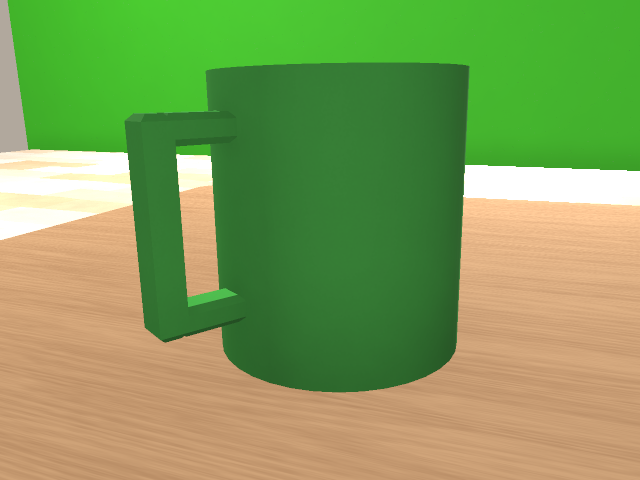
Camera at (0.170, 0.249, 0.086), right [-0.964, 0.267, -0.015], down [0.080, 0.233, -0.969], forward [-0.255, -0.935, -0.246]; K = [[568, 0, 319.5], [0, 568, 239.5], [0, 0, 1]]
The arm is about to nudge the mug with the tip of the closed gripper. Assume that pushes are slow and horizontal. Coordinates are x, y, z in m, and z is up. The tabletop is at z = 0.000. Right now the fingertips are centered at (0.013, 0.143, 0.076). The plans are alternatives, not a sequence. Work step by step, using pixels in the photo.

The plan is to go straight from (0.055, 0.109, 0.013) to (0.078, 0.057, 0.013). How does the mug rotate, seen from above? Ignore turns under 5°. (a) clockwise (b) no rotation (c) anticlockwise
Center of mass: (324, 232)
Path: (559, 333) to (419, 289)
Looking along the push, its line passes 0.038 m right of the center of mass.
Pushing on the right turns it counterclockwise.
Answer: c

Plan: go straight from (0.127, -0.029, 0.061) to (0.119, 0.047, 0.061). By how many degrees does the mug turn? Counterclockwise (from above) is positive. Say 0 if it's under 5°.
Center of mass: (324, 232)
Path: (254, 150) to (307, 167)
The line of the push goes through the center of mass.
That leaves almost no lever to turn it.
Answer: 0
